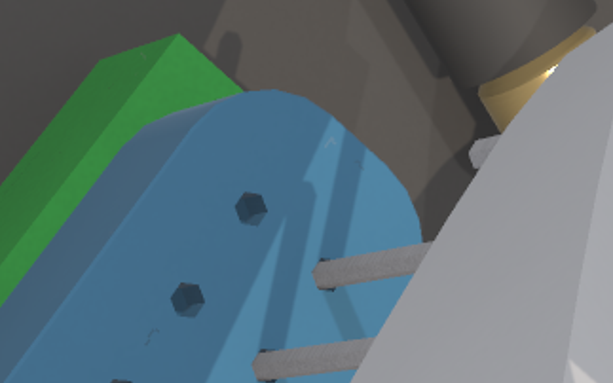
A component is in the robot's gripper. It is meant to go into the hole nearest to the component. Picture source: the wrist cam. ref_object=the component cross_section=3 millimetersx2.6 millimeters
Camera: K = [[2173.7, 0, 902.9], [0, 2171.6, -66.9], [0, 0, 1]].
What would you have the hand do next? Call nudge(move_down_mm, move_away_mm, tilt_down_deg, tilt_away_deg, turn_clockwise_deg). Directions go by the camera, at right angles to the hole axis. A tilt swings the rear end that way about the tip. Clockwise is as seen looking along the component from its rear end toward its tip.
nudge(0.2, -0.1, 0, 0, 0)
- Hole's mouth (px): (251, 209)
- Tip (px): (480, 155)
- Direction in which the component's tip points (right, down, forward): [-0.72, 0.21, 0.66]
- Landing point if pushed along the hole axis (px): (251, 207)
